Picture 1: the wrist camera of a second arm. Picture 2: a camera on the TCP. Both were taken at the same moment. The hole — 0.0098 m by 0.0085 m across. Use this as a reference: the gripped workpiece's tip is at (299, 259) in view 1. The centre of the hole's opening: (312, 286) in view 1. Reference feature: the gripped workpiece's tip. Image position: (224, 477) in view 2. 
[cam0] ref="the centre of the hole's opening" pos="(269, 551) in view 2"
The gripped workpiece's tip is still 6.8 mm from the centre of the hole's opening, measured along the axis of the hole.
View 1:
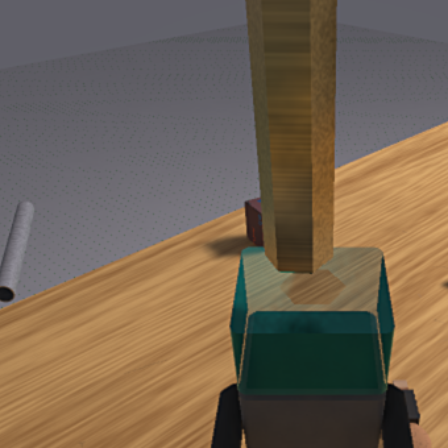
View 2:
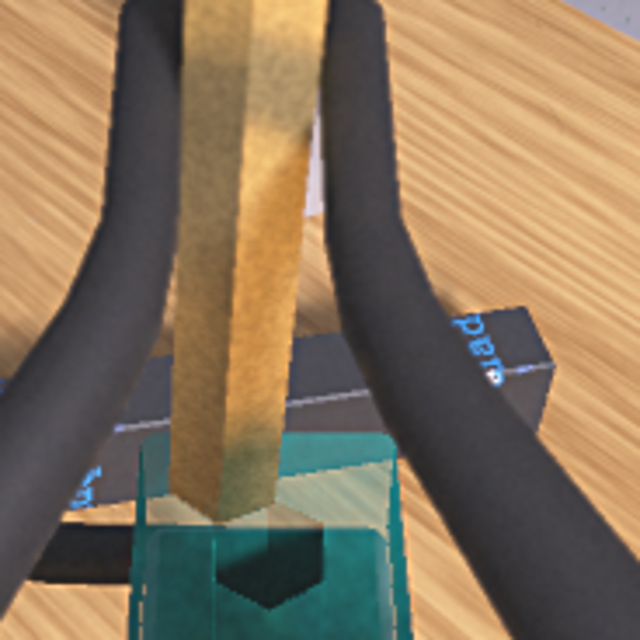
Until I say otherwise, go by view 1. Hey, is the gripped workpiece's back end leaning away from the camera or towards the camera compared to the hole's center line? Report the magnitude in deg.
away, 3 deg
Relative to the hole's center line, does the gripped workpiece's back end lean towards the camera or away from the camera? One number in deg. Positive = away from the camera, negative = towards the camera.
3
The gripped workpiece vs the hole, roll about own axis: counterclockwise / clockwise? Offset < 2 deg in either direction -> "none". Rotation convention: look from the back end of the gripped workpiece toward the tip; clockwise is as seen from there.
clockwise
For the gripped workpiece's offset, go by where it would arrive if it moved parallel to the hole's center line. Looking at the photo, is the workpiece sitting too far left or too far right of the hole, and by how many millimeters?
Too far left, 2 mm
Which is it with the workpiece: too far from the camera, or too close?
Too close to the camera, 3 mm.
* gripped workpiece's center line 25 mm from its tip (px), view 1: (292, 44)
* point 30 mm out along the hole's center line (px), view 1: (312, 57)
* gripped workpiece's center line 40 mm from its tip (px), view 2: (254, 52)
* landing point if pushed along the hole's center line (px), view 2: (225, 531)
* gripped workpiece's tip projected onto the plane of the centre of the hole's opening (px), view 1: (299, 300)
